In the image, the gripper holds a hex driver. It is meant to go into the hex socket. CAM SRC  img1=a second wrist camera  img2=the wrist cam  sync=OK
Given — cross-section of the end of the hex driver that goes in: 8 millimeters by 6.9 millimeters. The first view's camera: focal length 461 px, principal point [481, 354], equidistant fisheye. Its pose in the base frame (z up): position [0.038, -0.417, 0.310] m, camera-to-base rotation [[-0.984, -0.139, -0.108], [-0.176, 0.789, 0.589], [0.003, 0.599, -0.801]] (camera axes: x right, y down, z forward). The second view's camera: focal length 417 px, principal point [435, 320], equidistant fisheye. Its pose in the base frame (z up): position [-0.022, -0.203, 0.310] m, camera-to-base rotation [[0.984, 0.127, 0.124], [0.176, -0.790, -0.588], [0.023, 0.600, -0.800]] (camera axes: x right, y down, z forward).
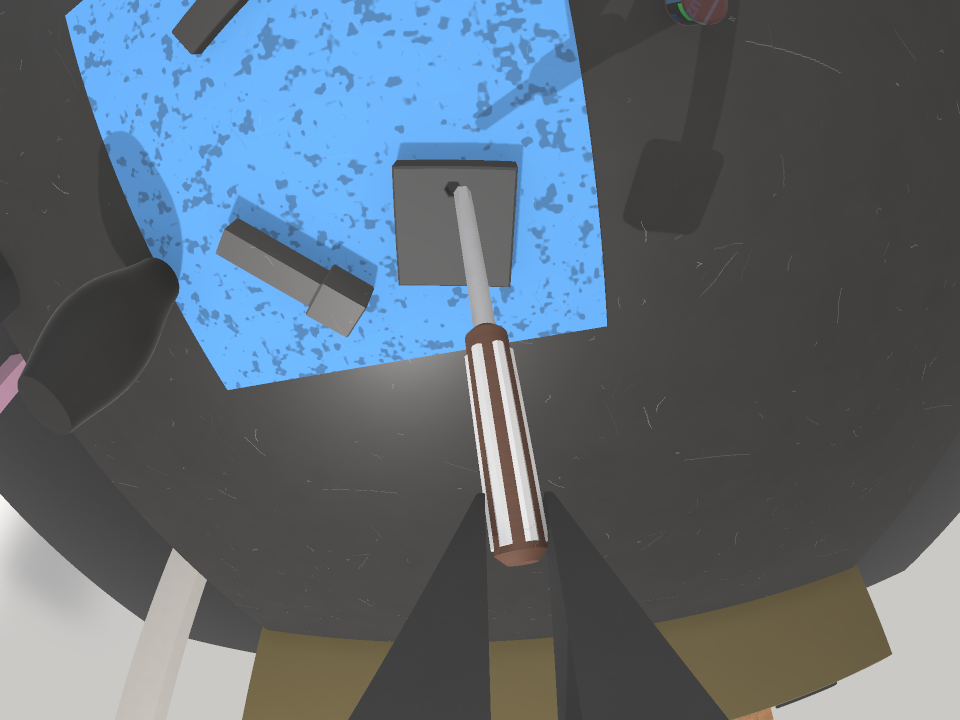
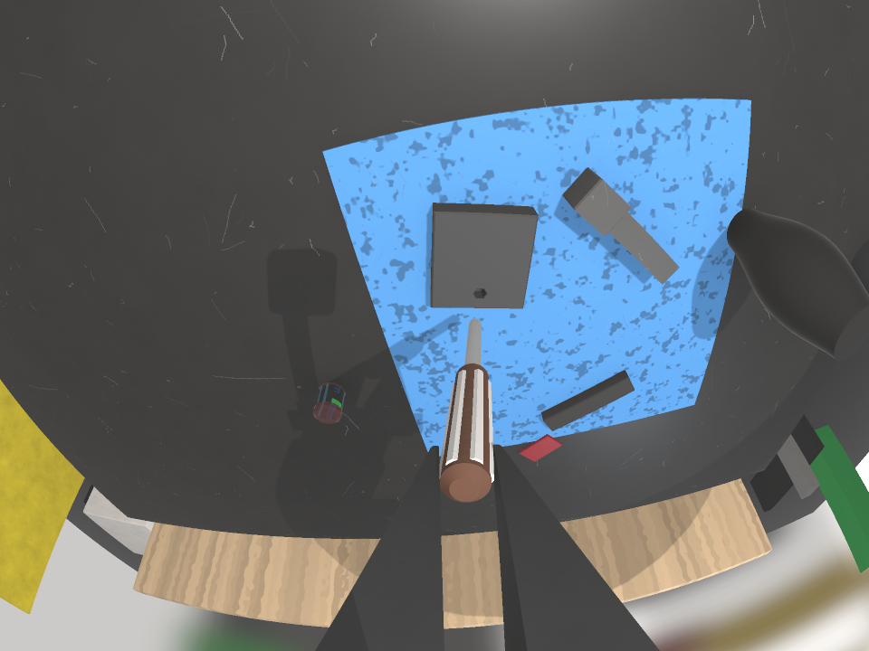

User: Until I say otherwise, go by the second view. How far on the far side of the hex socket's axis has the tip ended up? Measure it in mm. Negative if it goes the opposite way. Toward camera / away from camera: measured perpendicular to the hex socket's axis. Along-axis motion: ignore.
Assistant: +4.8
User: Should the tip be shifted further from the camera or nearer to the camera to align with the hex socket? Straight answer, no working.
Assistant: Nearer
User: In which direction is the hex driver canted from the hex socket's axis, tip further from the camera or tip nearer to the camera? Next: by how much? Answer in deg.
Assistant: 21° further
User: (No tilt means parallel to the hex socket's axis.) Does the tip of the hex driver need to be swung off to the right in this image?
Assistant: No.
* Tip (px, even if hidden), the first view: [462, 191]
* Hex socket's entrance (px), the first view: [453, 189]
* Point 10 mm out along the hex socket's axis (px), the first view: [452, 194]
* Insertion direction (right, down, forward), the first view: [0.00, -0.60, 0.80]
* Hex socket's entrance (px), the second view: [480, 294]
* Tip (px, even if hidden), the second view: [475, 323]
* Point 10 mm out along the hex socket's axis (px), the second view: [481, 302]
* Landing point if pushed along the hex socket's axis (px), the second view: [471, 301]
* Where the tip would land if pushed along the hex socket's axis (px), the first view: [463, 178]
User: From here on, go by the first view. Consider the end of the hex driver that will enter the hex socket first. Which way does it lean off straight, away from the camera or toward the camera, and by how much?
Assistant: Toward the camera, 19°
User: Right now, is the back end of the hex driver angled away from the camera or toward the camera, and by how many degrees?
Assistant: Away from the camera, 19 degrees
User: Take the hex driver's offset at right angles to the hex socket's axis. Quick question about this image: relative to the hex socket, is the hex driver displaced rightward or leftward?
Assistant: It's displaced rightward.
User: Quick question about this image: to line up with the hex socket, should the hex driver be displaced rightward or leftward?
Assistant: It should be displaced leftward.
